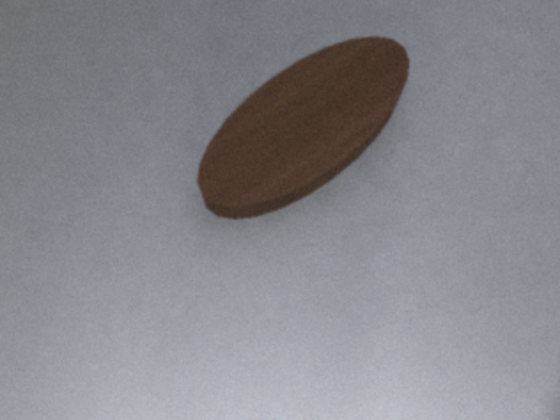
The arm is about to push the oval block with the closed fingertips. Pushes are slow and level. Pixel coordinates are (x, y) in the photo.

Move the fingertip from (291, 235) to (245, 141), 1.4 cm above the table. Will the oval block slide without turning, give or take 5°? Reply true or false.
false
